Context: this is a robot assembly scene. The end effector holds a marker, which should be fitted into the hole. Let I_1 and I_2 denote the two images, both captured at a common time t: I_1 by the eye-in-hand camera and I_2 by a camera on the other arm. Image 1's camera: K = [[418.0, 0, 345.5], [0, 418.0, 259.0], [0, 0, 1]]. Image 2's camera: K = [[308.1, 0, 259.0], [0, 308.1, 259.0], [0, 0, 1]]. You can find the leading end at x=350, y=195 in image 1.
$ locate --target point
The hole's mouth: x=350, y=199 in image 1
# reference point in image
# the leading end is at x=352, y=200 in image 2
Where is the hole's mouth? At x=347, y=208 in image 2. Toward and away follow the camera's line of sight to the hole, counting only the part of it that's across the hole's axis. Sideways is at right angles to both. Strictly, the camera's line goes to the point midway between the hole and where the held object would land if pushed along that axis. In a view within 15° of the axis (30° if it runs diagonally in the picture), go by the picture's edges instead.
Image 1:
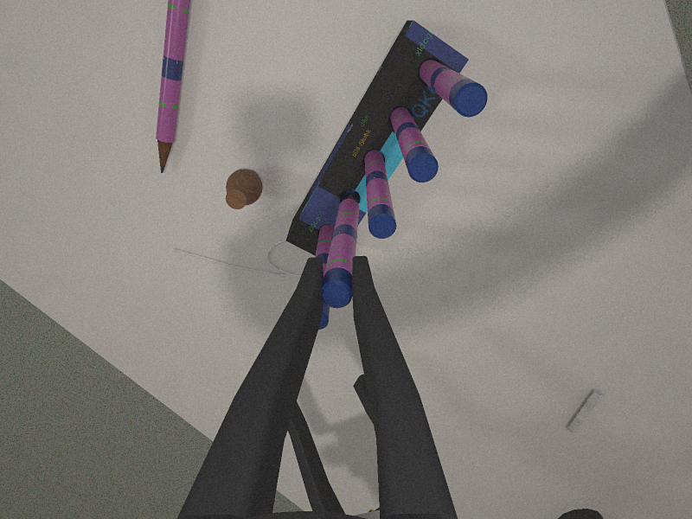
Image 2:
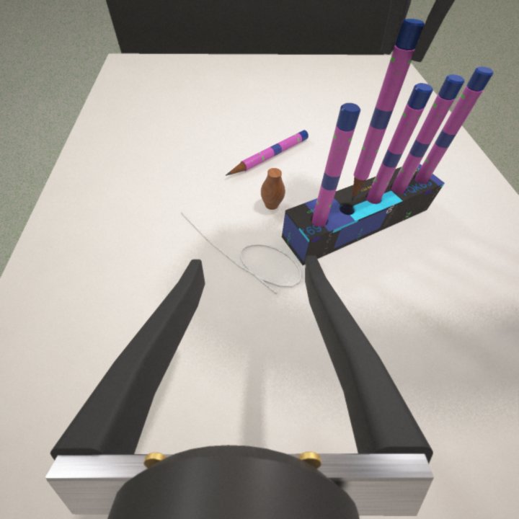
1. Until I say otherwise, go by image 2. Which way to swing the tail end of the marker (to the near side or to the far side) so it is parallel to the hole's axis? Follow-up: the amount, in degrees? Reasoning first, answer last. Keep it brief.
If it were straight, the marker would be seen about 49° from end-on
It's seen about 54° from end-on
Its tail end leans 54 - 49 = 5° to the far side, so its leading end points to the near side
Final answer: 5° to the near side
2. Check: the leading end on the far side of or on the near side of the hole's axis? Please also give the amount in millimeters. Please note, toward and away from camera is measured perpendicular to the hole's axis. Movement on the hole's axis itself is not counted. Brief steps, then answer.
Image 2: leading end at x=352, y=200, hole at x=347, y=208
Image 1: leading end at x=350, y=195, hole at x=350, y=199
Let g be the gap along the axis, d the offset away from image 2's camera, and s the offset to the right in image 2
s ≈ 1.3 mm
In image 2 it looks 7.7 mm out along the axis: 0.74 g + 0.67 d = 7.7
In image 1 it looks -2.3 mm out along the axis: 0.37 g - 0.92 d - 0.15 s = -2.3
Solving: g = 6.1 mm, d = 4.7 mm
Final answer: 4.7 mm to the far side
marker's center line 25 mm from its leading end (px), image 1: x=349, y=208
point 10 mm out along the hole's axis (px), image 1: x=349, y=205
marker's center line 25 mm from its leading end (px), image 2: x=361, y=175
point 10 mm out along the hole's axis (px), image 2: x=350, y=200
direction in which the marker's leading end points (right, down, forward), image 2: [-0.04, 0.64, 0.77]
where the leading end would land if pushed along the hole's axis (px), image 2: x=350, y=205
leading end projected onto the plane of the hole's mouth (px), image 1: x=351, y=192
